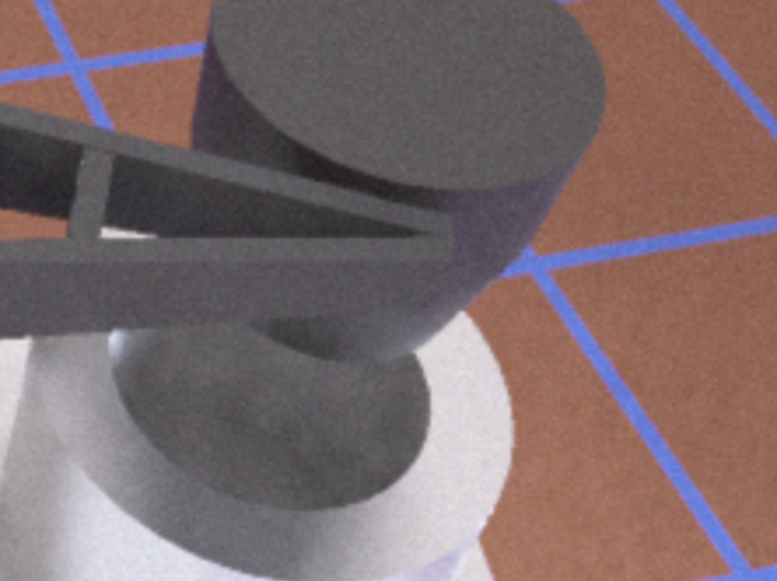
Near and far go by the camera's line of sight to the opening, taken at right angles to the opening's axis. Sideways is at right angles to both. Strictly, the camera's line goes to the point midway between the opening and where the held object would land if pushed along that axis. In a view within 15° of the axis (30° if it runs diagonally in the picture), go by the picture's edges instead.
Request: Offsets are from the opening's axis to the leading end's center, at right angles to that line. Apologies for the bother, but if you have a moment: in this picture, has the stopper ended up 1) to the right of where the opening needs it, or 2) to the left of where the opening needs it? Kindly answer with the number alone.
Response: 1

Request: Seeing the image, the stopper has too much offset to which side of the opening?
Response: The right

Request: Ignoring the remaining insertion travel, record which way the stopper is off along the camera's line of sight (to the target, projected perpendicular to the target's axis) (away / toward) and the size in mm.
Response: Away, 3.5 mm

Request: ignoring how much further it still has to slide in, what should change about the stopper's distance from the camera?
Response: make it closer

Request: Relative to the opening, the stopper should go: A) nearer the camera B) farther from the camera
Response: A
